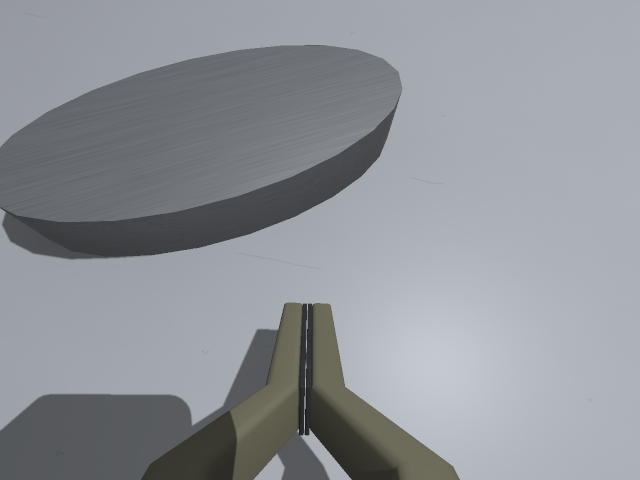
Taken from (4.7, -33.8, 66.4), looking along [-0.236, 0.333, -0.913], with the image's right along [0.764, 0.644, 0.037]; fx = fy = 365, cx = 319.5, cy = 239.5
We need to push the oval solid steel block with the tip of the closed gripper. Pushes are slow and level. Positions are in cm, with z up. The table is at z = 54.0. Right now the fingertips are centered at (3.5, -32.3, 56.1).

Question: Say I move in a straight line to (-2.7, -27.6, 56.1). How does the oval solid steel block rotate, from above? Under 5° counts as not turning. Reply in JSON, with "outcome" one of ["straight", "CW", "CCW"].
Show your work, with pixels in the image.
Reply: The push goes from (306, 325) to (262, 113).
In the image, it goes mostly up.
The center of mass is at (219, 147). Projected to the push's height, it's at (215, 133).
The push's line passes right of the center of mass.
Pushing up, right of the center of mass, turns it counterclockwise.
Answer: {"outcome": "CCW"}
